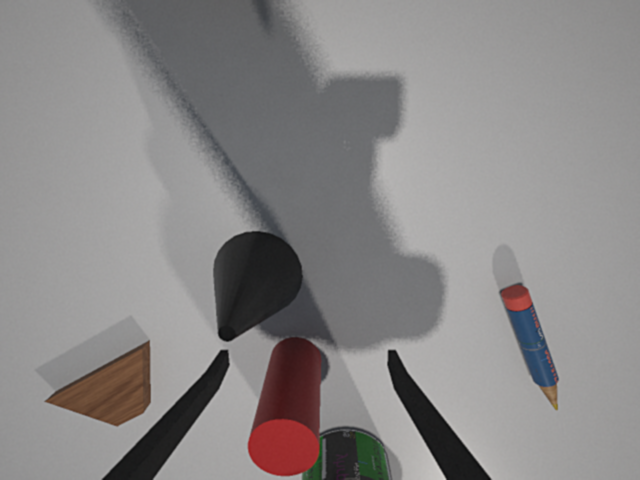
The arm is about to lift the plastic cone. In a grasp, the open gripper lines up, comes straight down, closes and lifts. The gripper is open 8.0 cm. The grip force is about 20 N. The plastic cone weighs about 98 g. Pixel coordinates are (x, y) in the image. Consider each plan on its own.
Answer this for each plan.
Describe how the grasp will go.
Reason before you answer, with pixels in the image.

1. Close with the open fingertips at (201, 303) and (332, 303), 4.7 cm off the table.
Way in: clear.
The fingers overlap it by 3.5 cm from their tips.
Width at the pads: 3.3 cm
Once gripped, the pads press on it about 20° from head-on.
Weight: about 98 g
Center of mass: (251, 287), 0.1 cm horizontally from the middle of where it's gripped
The pads can hold that.
Answer: It's held firmly, and lifts cleanly.

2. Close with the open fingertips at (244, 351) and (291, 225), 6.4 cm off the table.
Way in: clear.
The fingers overlap it by 1.2 cm from their tips.
They only catch its edge, so the first finger pushes it aside.
Answer: A finger catches its edge, and pushes it aside.

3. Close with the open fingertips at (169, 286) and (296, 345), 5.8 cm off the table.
Way in: clear.
The fingers overlap it by 2.3 cm from their tips.
Width at the pads: 2.4 cm
Once gripped, the pads press on it about 20° from head-on.
Weight: about 98 g
Center of mass: (251, 287), 0.4 cm horizontally from the middle of where it's gripped
The pads can hold that.
Answer: It's held firmly, and lifts cleanly.
